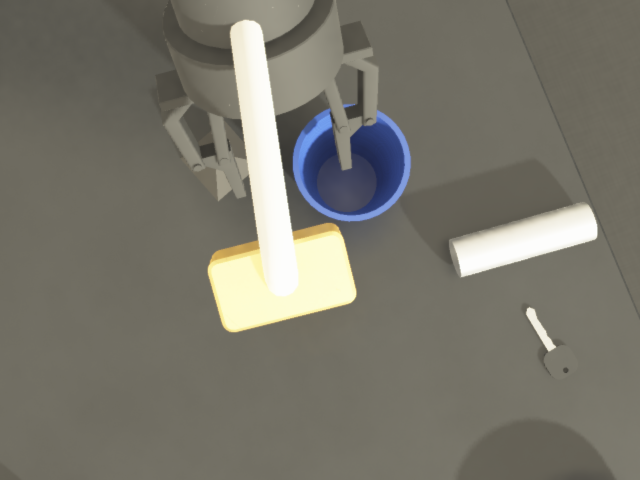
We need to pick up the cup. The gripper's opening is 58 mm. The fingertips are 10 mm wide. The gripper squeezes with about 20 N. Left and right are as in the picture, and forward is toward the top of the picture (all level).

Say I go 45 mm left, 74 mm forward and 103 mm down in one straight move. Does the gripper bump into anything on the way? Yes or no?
Yes
